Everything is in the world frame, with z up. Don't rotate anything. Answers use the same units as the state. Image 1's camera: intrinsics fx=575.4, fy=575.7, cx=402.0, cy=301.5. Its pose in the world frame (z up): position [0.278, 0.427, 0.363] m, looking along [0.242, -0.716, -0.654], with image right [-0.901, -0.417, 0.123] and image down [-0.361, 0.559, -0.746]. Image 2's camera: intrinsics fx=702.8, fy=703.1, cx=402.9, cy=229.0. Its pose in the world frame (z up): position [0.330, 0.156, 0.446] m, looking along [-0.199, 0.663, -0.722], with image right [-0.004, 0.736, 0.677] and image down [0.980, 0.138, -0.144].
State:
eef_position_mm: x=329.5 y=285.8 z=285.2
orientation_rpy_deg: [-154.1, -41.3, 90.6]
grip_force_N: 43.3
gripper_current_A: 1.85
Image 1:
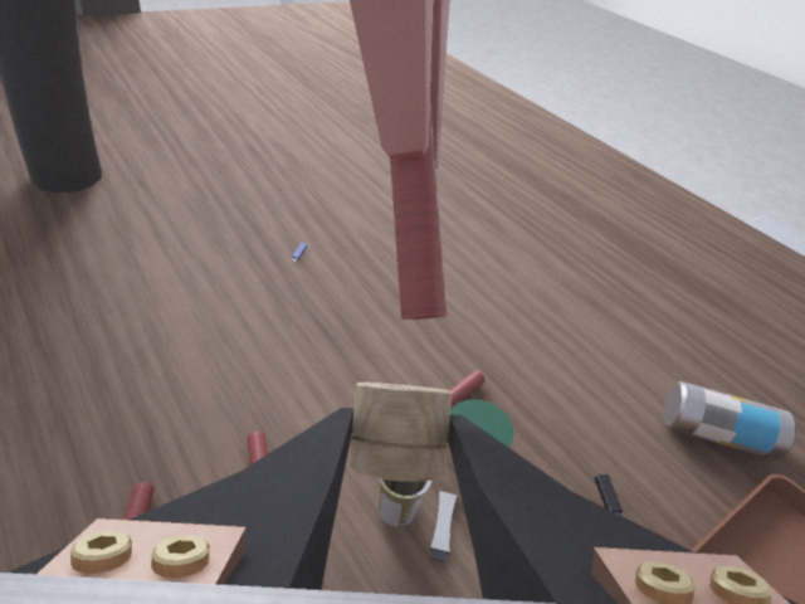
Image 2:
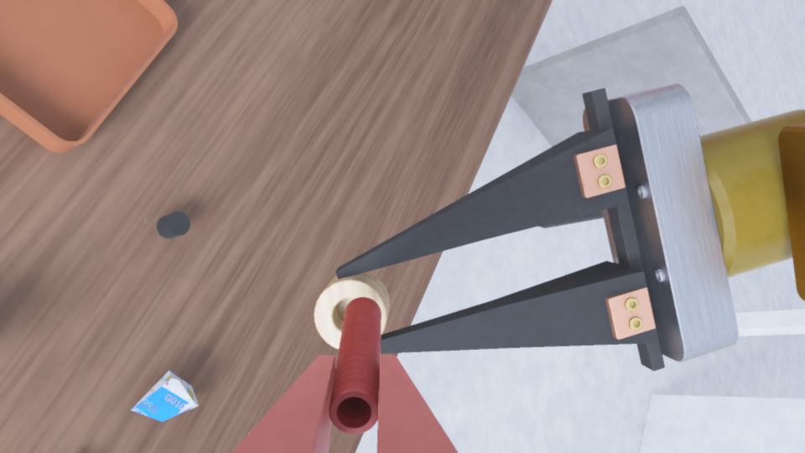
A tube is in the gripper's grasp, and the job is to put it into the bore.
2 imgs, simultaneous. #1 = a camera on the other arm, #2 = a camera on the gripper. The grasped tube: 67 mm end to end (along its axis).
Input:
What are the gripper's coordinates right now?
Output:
x=329.5 y=285.8 z=285.2

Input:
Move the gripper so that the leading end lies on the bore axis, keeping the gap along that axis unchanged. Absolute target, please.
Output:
x=334.6 y=282.2 z=279.4

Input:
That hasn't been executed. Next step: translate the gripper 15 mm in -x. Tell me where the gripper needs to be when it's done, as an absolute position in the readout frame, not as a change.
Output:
x=314.5 y=285.8 z=285.2
